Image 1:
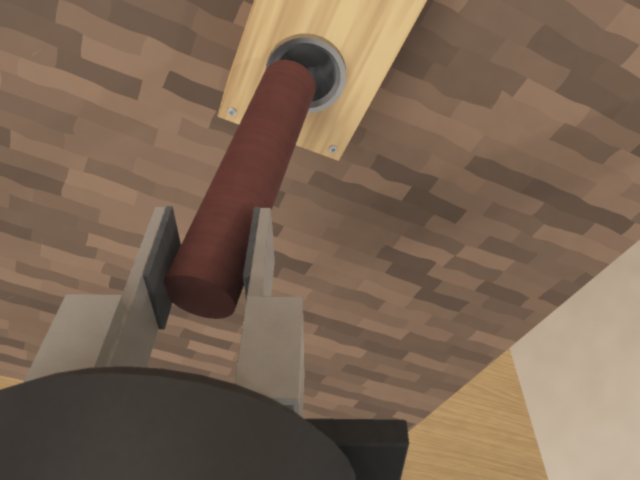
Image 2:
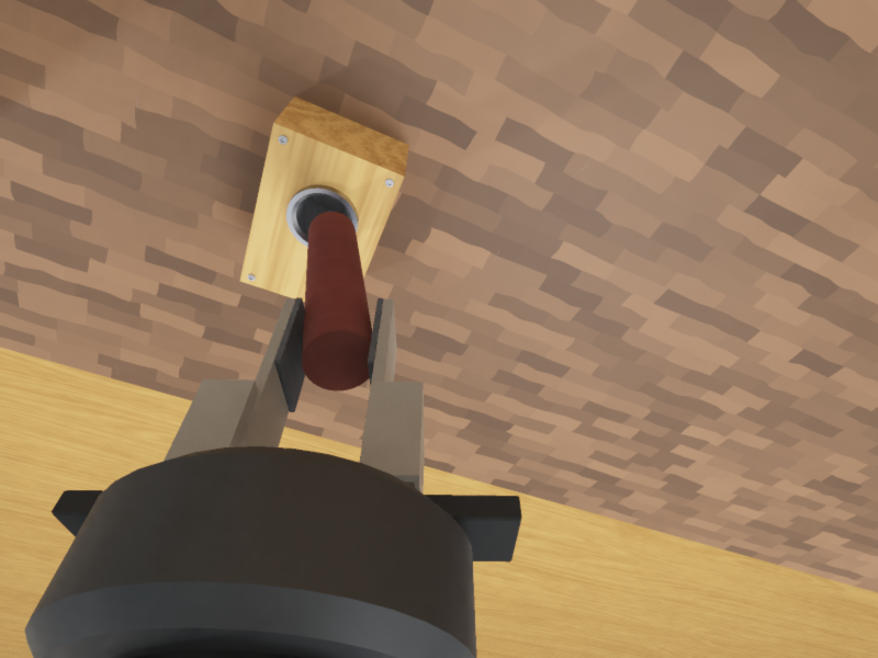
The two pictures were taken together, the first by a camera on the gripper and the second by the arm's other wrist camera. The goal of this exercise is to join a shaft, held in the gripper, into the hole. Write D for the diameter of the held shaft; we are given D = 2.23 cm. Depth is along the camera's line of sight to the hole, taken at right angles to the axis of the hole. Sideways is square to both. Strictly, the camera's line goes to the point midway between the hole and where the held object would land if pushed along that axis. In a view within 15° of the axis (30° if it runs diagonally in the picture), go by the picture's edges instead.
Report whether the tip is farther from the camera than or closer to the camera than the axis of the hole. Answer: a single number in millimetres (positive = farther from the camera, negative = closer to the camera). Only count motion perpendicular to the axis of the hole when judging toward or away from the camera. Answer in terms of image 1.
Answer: -1
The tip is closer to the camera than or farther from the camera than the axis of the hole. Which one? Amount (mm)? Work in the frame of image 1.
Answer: 1 mm closer
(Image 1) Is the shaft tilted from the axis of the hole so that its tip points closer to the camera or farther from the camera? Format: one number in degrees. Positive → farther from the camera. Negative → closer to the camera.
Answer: -9
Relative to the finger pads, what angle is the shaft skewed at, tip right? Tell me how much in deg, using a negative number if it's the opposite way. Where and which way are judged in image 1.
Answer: +12
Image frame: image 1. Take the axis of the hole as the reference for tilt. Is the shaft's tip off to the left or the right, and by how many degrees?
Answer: The right, 11°
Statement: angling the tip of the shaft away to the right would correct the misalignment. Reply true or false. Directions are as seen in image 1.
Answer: false
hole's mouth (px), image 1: (305, 77)
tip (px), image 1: (289, 83)
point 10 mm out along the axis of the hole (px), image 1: (305, 88)
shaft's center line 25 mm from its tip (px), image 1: (273, 122)
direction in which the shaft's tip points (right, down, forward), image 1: [0.21, -0.76, 0.61]
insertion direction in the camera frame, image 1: [0.01, -0.69, 0.73]
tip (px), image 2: (332, 234)
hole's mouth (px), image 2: (322, 221)
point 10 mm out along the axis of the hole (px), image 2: (318, 231)
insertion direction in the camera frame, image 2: [0.01, -0.64, 0.77]
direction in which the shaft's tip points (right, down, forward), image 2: [-0.20, -0.52, 0.83]
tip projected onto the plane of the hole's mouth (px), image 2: (335, 224)
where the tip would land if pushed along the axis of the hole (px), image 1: (290, 73)
